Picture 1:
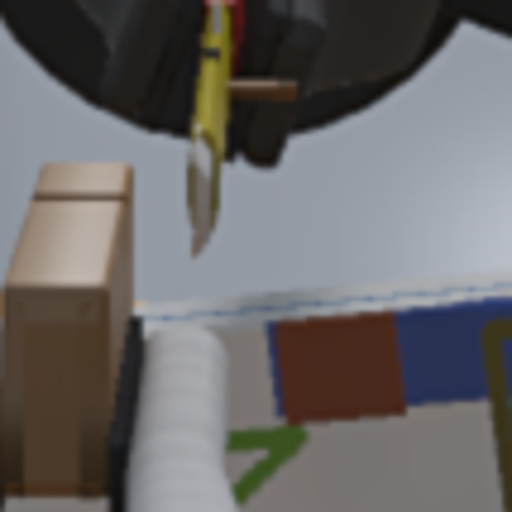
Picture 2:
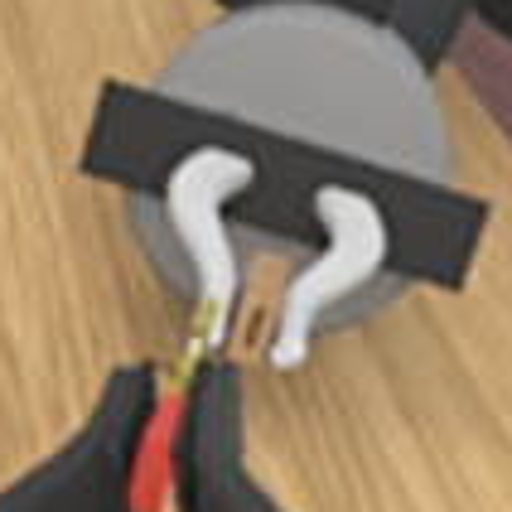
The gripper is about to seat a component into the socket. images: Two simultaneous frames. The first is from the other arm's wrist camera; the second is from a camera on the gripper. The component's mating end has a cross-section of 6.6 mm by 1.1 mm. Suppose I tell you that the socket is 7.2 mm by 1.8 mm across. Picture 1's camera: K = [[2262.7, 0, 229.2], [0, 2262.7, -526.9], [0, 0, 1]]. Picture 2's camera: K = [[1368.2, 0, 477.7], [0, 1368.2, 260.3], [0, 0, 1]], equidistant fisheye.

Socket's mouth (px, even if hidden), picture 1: [87, 253]
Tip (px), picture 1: [201, 210]
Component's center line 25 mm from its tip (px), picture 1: [211, 104]
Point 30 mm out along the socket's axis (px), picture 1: [117, 124]
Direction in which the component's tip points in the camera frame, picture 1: [-0.02, -0.01, -1.00]
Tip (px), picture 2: [211, 304]
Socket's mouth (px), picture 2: [253, 328]
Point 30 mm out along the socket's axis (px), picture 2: [237, 403]
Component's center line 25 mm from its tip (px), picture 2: [191, 361]
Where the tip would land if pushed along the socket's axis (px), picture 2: [212, 301]
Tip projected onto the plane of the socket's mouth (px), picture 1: [200, 218]
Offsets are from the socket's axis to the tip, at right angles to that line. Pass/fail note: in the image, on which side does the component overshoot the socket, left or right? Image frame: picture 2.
Left
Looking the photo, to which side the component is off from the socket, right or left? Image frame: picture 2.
Left
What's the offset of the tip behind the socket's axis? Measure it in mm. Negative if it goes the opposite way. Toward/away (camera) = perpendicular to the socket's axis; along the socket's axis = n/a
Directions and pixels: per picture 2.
-2
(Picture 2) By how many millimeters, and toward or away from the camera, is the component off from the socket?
2 mm toward the camera.
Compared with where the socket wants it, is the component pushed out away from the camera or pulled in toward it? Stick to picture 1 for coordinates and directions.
Pulled in
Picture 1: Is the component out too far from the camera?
No
